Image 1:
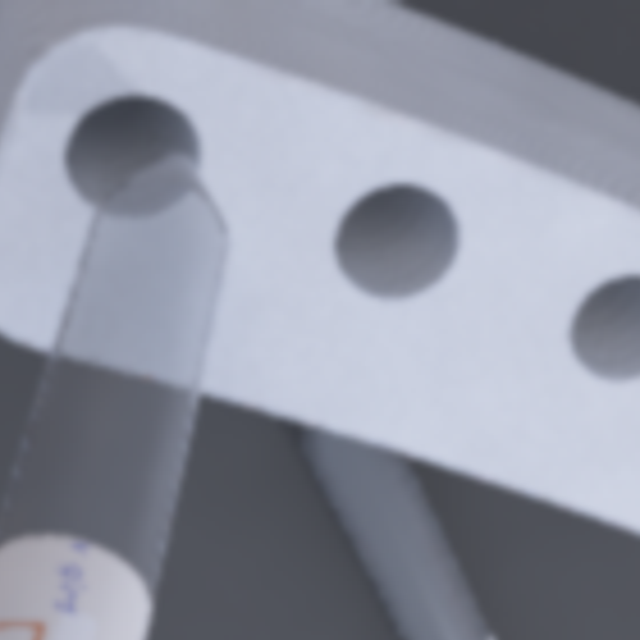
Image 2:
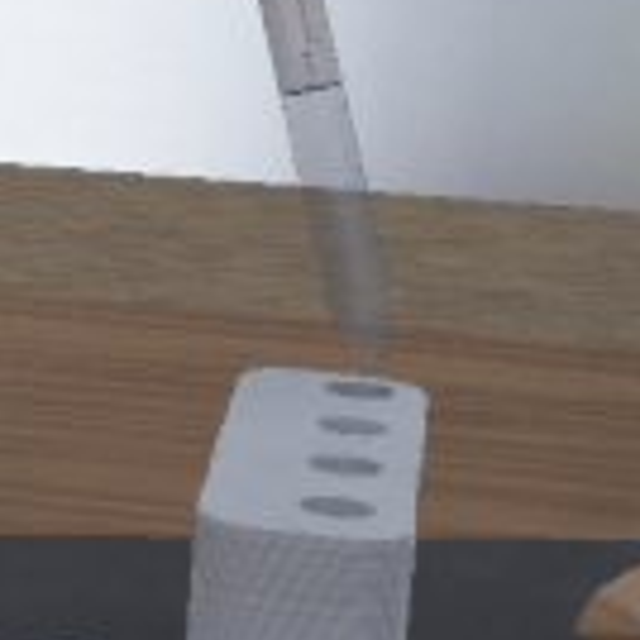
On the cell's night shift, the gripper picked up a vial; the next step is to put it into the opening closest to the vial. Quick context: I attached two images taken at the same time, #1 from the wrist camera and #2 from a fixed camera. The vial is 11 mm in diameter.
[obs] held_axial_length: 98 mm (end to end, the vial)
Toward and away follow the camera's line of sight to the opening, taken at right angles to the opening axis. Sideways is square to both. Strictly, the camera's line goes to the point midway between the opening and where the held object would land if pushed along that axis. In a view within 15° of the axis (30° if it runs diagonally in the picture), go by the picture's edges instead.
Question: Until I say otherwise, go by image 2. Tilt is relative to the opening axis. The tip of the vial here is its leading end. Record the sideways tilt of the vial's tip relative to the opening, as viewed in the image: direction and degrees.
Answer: Right, 17°
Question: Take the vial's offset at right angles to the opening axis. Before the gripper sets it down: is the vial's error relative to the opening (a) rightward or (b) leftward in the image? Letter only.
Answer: a
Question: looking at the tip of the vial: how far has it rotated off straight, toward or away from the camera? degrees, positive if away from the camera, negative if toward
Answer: -14°
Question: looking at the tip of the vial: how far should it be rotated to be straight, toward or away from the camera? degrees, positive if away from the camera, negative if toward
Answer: +14°
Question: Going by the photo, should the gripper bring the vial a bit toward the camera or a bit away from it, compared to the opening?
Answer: A bit away from the camera, 2.3 mm.
